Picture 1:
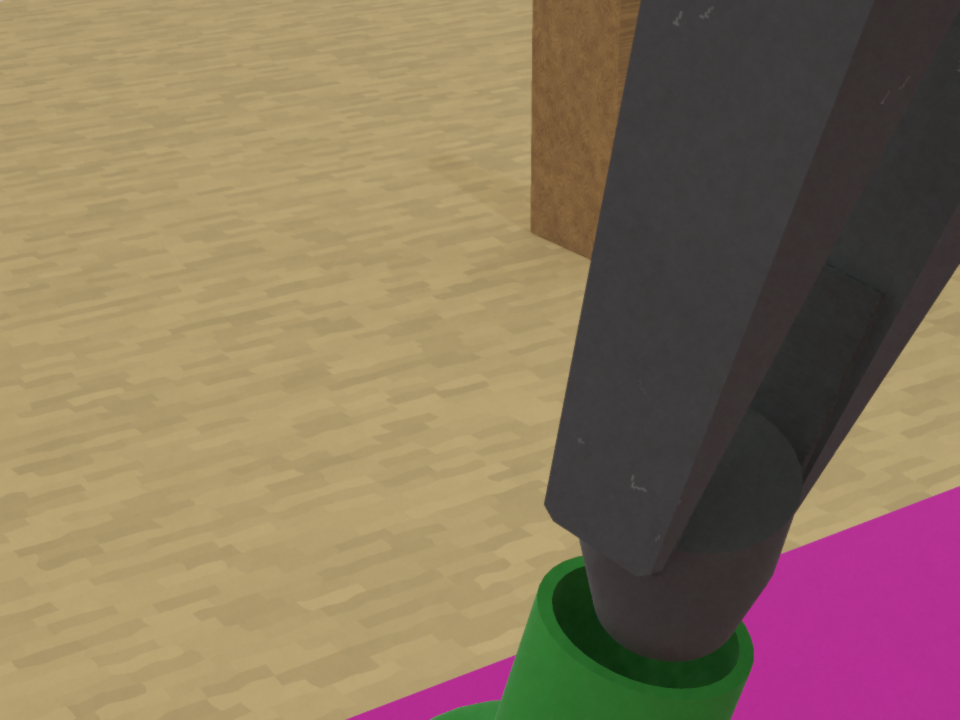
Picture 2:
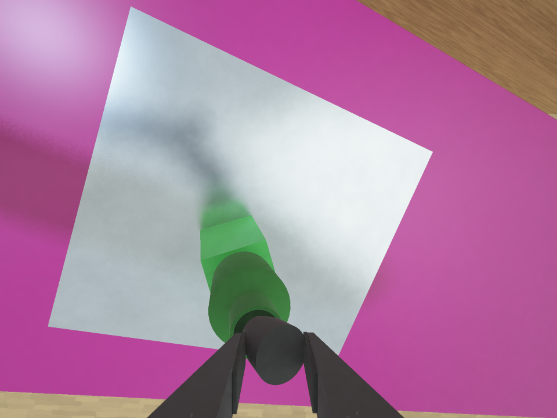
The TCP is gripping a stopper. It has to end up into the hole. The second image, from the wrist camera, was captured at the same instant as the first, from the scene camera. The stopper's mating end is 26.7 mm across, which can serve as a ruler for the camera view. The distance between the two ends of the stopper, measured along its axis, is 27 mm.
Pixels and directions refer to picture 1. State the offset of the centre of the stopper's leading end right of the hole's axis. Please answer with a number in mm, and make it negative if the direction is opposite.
2
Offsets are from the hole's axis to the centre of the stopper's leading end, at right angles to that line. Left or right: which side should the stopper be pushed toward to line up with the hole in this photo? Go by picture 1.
left
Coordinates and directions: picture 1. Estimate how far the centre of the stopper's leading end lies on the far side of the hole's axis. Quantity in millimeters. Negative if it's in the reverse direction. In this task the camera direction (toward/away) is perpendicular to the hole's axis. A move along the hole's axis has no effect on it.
-1
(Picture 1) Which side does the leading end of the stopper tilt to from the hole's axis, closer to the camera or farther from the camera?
farther
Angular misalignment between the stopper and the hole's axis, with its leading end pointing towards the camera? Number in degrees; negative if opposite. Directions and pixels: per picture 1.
-18
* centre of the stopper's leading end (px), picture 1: (666, 602)
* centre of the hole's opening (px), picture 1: (645, 623)
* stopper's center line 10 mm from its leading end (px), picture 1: (675, 555)
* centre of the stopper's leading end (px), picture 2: (258, 333)
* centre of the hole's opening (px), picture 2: (257, 333)
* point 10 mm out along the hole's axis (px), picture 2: (259, 341)
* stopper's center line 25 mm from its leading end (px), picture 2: (279, 352)
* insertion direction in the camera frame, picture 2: [-0.19, -0.01, 0.98]
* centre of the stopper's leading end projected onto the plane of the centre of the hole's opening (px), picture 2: (257, 330)
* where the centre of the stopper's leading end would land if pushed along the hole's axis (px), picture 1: (655, 629)
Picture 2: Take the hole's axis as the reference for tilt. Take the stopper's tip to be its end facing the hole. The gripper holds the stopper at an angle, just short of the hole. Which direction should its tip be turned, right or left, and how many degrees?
Right, 18 degrees
